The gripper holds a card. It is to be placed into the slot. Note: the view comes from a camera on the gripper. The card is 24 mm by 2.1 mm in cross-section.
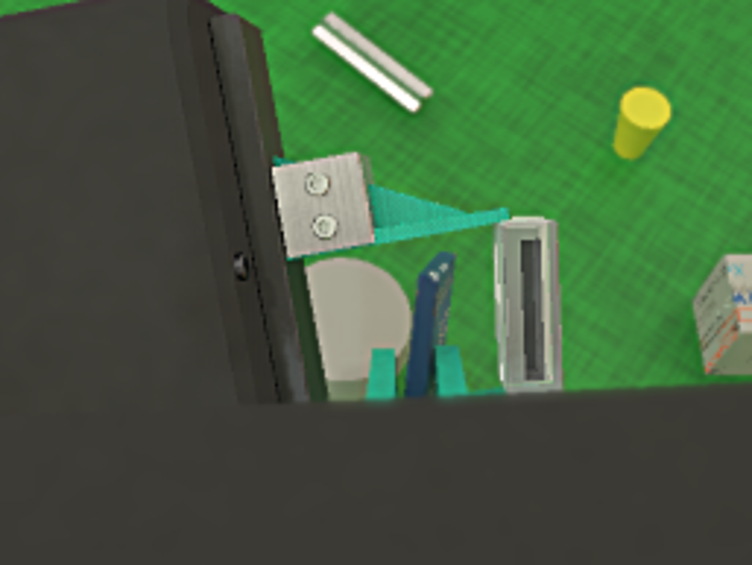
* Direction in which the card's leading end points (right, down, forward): [0.05, -0.05, 1.00]
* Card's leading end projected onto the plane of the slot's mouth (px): [428, 300]
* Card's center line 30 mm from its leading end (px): [415, 395]

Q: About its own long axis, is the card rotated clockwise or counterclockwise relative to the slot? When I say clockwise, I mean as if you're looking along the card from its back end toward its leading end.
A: Clockwise
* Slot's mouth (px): [533, 310]

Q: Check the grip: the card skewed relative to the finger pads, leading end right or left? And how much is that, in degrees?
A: Right, 5 degrees
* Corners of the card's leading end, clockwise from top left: [439, 251], [456, 253], [433, 441], [417, 439]

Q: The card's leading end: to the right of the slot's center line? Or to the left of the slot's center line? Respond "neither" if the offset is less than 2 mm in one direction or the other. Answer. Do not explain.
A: Left

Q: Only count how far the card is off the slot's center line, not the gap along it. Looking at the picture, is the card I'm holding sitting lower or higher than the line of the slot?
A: higher

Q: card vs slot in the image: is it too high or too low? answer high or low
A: high
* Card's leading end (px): [436, 346]

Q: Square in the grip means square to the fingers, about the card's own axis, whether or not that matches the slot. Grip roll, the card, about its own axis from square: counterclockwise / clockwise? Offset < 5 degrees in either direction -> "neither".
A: Clockwise

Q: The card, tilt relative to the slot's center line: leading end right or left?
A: Right

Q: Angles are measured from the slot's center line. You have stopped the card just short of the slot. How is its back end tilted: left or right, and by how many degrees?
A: Left, 5°
